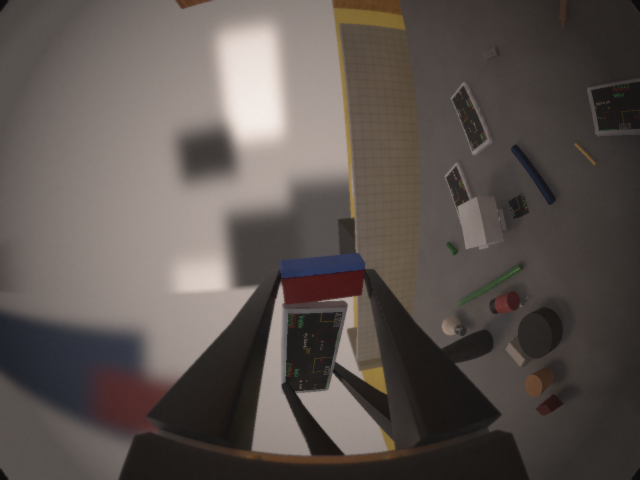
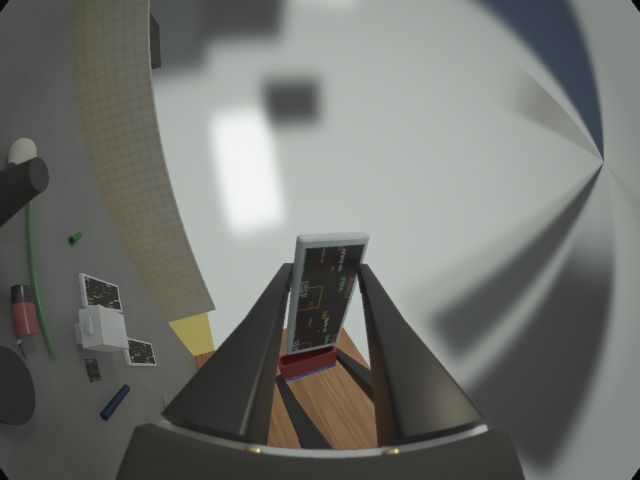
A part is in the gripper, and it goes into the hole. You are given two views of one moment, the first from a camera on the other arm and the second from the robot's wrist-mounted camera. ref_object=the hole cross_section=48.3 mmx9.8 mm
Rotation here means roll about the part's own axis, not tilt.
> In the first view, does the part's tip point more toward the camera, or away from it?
Toward

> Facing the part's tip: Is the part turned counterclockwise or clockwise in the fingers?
Clockwise

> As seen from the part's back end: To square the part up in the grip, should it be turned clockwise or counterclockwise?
Clockwise
